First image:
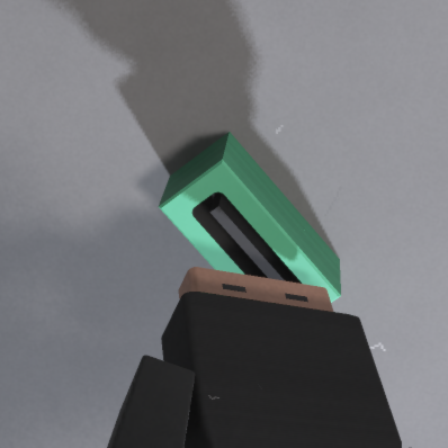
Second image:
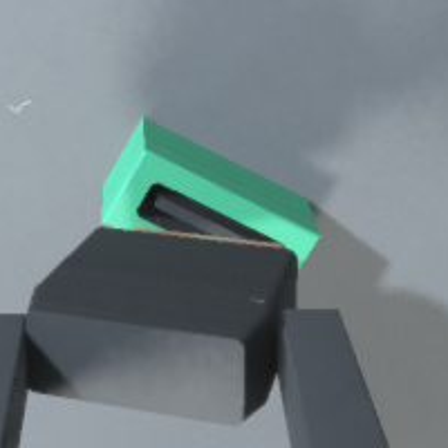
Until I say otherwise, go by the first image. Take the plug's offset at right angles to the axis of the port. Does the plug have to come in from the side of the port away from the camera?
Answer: Yes
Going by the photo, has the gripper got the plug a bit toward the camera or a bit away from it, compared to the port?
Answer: A bit away from the camera, 1.5 mm.
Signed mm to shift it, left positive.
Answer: 1.4 mm
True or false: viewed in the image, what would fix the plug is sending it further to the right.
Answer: False
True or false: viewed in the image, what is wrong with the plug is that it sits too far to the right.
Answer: True
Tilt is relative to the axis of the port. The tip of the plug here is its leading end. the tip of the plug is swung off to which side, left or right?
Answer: left
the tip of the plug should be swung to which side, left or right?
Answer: right
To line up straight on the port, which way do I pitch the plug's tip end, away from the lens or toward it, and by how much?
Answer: Away from the lens, 14.6°
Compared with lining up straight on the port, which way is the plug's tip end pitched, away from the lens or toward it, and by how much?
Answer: Toward the lens, 14.6°
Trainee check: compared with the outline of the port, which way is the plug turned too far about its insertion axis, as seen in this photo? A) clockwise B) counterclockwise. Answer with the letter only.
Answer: B
